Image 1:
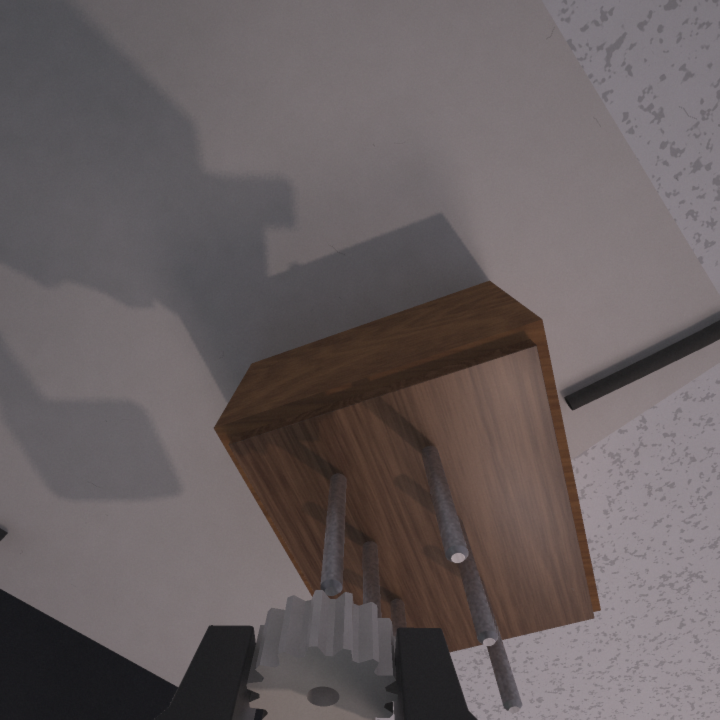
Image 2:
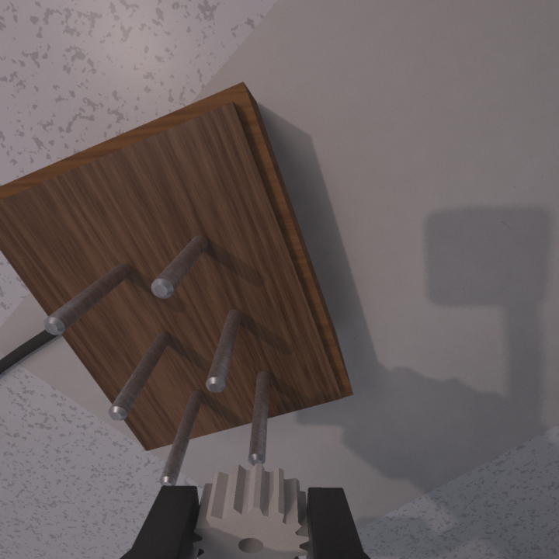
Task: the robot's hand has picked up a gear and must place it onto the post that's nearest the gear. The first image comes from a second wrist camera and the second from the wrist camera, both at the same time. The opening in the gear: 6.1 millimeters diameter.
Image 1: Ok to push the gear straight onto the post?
Yes. It's lined up and straight, so slide it straight on.
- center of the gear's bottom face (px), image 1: [327, 637]
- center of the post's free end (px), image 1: [331, 591]
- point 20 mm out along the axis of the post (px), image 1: [325, 687]
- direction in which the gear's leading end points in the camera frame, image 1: [0.00, -0.39, 0.92]
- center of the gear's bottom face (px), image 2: [254, 499]
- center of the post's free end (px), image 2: [256, 463]
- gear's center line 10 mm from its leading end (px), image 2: [251, 541]
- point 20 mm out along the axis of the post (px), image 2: [250, 537]
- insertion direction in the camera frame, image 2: [0.01, -0.39, 0.92]
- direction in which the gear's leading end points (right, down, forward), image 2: [0.00, -0.39, 0.92]
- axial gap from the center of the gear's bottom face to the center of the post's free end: 10.8 mm
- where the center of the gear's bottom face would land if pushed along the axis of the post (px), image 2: [257, 463]
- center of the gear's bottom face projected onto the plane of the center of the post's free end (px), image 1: [330, 591]
